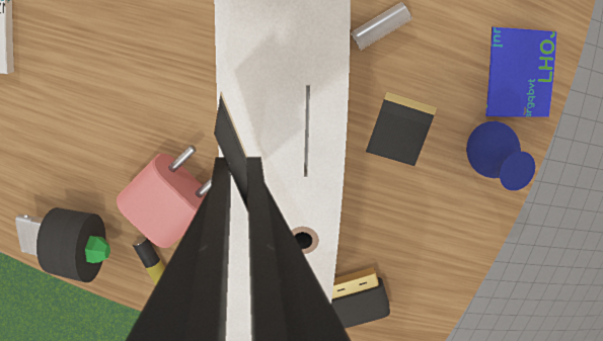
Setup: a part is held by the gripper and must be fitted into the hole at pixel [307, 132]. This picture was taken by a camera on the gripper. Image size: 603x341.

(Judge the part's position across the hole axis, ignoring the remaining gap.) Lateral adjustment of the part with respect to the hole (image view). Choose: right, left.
Right
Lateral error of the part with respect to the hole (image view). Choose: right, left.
Left
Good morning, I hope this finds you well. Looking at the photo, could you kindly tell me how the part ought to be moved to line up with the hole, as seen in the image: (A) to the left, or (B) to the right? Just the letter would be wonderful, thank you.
B
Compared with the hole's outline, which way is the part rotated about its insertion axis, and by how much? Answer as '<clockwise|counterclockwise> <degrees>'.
counterclockwise 19
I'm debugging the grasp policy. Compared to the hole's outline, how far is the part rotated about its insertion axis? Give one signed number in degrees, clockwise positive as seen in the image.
-19°
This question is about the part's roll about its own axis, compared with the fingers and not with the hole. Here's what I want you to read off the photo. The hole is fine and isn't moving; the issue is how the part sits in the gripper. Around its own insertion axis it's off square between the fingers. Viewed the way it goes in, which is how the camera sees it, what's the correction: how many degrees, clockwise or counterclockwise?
20 degrees clockwise
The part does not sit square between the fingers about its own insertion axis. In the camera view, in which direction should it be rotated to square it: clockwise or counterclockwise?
Clockwise
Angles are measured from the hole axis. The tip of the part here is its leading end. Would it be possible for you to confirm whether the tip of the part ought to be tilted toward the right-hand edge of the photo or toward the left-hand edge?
It ought to be tilted toward the right-hand edge.
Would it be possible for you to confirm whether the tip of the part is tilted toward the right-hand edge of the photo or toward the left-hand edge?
It is tilted toward the left-hand edge.
